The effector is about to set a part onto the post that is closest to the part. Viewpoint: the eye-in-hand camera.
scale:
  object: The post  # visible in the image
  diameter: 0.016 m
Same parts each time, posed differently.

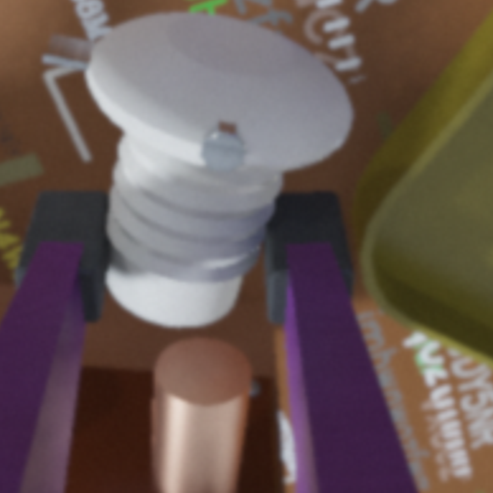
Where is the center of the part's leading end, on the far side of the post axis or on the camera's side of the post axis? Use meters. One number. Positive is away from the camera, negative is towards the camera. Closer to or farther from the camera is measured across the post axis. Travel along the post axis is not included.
0.0012

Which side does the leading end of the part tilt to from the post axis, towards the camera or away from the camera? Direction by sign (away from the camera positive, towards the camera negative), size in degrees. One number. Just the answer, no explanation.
-0.3
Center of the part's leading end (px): [171, 281]
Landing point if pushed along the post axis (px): [166, 363]
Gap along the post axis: 0.0181 m

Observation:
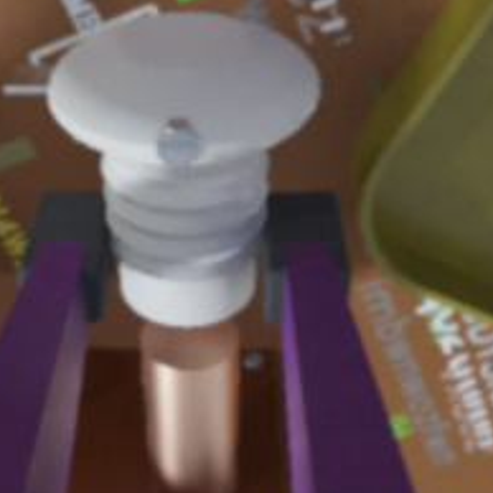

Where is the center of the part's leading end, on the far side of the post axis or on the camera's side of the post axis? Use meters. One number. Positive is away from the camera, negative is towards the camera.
0.0000

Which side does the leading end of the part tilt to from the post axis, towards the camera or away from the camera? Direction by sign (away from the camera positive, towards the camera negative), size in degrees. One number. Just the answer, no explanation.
0.0
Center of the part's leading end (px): [188, 282]
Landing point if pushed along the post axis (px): [189, 336]
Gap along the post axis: 0.0116 m

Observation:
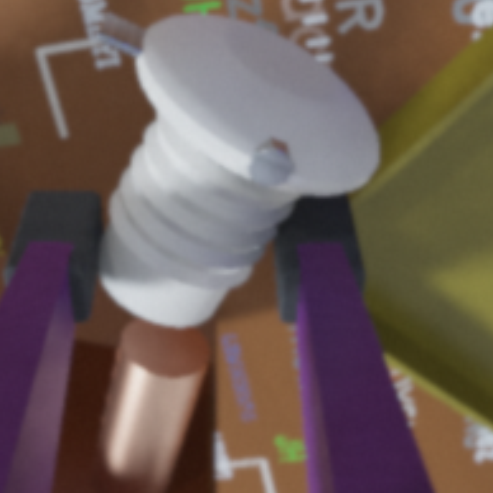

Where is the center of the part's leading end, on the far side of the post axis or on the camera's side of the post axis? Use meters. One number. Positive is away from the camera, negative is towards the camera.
-0.0096
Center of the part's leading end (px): [155, 277]
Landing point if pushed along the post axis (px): [131, 376]
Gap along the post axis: 0.0229 m

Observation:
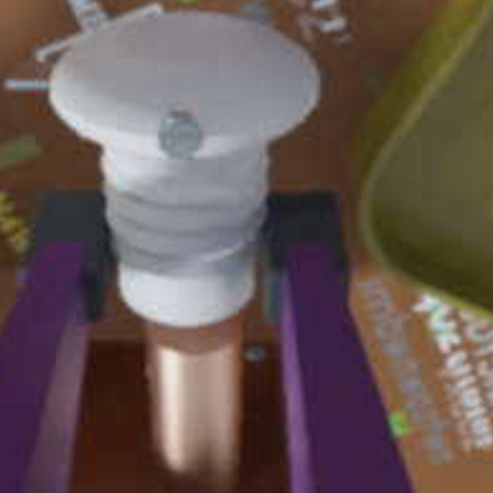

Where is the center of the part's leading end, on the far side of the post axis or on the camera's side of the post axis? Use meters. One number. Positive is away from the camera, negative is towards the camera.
-0.0044

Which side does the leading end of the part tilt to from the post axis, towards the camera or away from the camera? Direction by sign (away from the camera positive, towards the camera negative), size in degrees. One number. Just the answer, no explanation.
-0.9
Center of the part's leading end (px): [187, 283]
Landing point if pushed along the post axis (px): [188, 340]
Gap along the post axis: 0.0122 m
